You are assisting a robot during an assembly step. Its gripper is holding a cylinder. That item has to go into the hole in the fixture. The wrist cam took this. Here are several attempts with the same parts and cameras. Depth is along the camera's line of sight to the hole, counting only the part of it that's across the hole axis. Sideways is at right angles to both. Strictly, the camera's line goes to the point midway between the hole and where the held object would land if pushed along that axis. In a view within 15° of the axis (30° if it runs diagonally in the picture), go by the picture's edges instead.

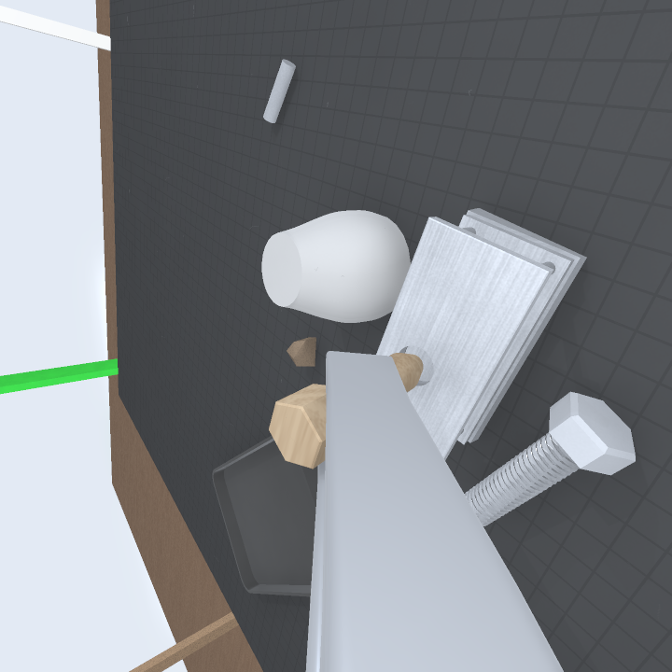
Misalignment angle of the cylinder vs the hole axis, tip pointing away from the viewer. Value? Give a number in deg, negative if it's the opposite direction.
0

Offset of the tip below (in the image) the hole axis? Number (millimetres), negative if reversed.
-0.6
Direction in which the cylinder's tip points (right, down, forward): [0.63, -0.24, 0.74]
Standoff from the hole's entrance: 0.5 mm

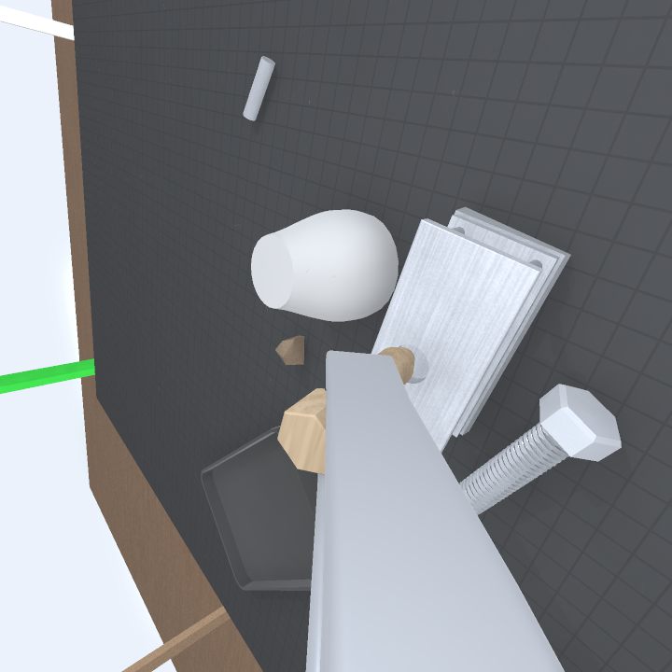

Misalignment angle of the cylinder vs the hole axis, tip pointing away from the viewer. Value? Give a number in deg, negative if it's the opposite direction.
2

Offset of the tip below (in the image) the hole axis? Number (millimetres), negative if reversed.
-3.3
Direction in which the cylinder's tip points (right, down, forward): [0.53, -0.31, 0.79]
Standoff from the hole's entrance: 2.7 mm

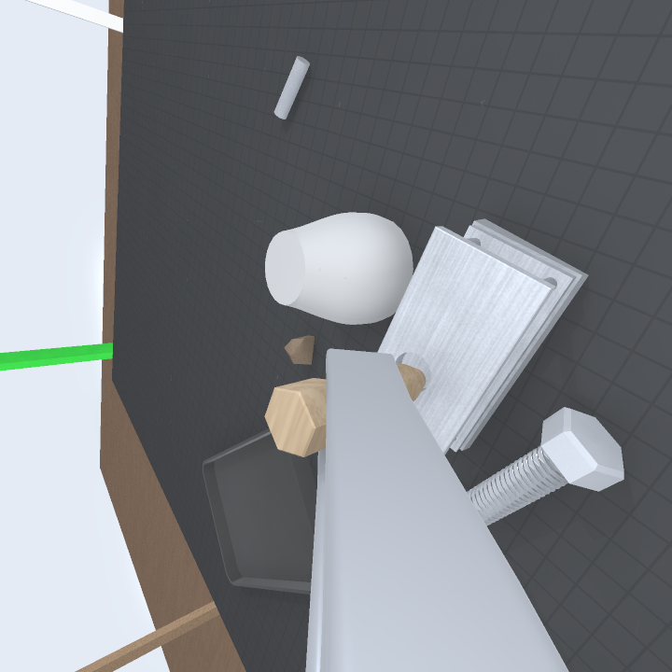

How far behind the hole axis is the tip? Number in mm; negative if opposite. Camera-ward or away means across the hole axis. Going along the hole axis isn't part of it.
-0.6

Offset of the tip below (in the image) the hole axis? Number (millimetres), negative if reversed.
3.0
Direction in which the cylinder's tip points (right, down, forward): [0.66, -0.10, 0.74]
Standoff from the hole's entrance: 0.9 mm

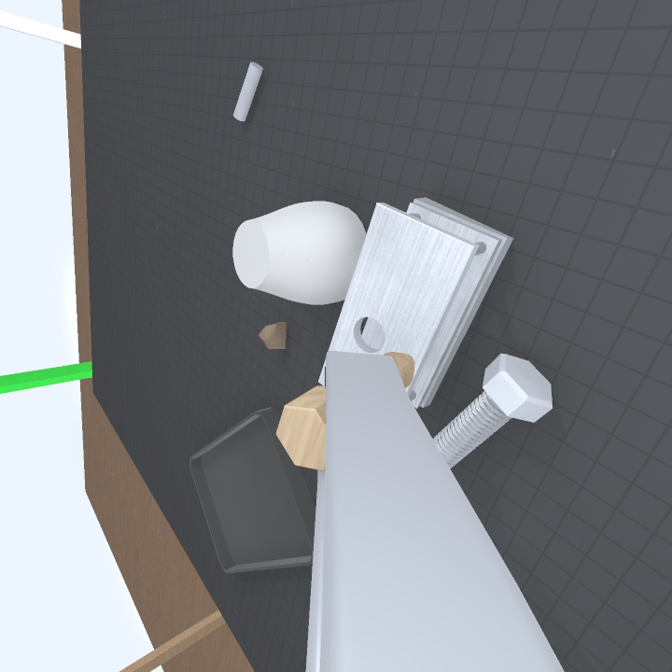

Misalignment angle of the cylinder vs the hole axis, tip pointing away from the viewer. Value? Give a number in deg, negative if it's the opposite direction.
3

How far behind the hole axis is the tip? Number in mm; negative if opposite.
-16.3

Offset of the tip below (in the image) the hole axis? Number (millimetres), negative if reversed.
17.3
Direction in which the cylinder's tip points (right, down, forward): [0.54, -0.25, 0.81]
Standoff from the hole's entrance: 11.0 mm

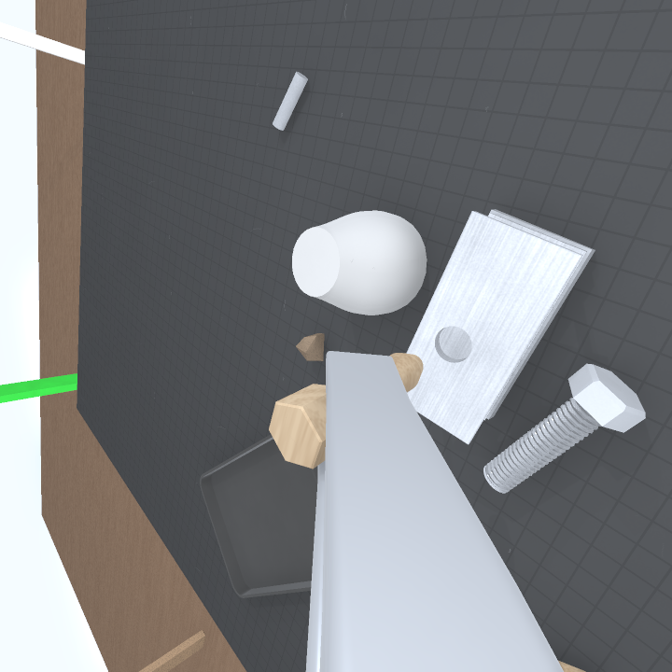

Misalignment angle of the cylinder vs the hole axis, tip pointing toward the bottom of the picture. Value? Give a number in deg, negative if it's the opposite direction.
-3

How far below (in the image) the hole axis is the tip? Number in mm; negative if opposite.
2.3

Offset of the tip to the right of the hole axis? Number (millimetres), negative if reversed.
-6.3
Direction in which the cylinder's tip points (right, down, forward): [0.63, -0.24, 0.74]
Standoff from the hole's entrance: 28.7 mm

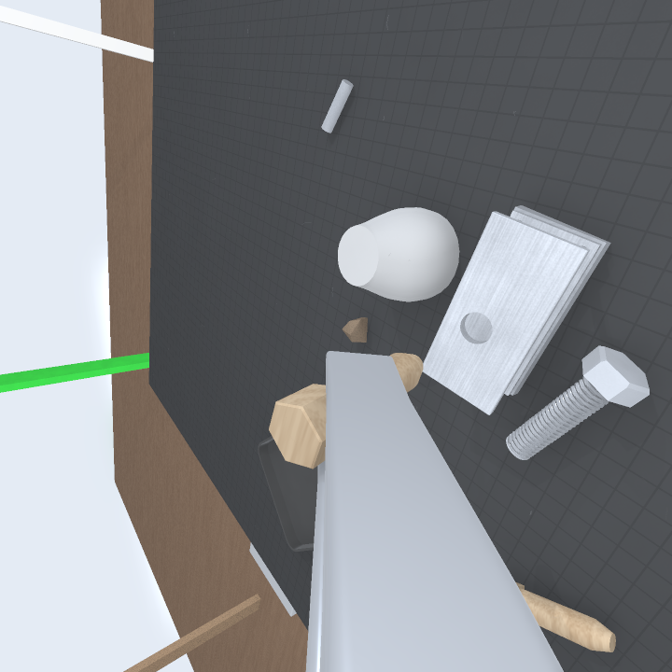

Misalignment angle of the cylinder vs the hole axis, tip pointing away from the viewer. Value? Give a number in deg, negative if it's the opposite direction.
0

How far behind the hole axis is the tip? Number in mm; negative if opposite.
0.0

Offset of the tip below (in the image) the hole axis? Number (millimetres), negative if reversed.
0.0
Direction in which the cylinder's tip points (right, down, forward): [0.63, -0.24, 0.74]
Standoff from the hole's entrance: 63.0 mm

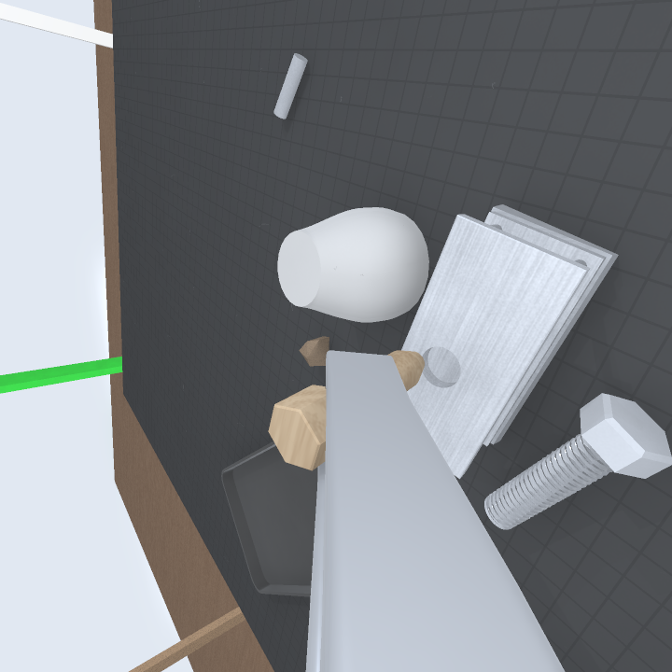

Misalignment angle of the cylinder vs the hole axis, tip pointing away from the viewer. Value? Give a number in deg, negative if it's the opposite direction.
-1

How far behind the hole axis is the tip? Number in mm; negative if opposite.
6.2

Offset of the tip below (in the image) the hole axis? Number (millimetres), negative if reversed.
-6.8
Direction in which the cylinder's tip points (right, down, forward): [0.64, -0.27, 0.72]
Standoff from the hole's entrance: 3.0 mm

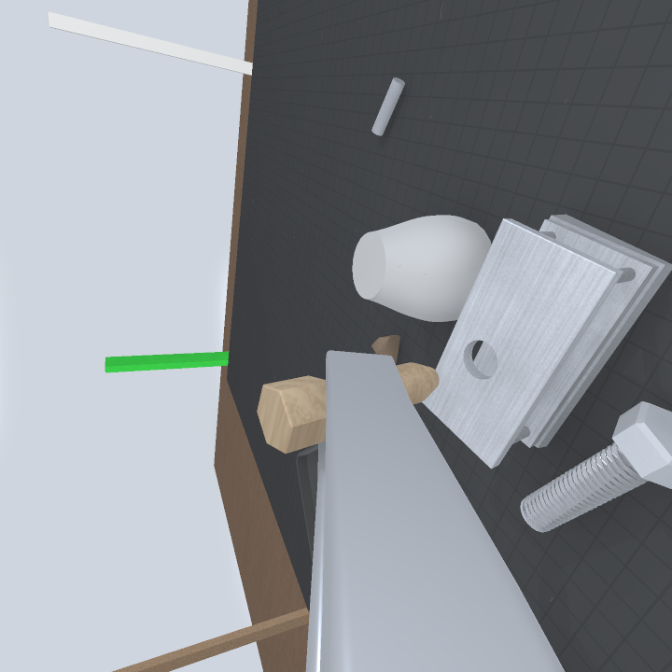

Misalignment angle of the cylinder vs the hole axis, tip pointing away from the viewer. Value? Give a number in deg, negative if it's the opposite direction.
2

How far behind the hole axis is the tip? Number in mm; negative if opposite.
2.4

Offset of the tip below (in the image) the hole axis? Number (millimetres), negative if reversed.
1.4
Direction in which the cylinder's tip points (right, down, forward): [0.80, -0.11, 0.59]
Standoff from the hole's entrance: 28.0 mm
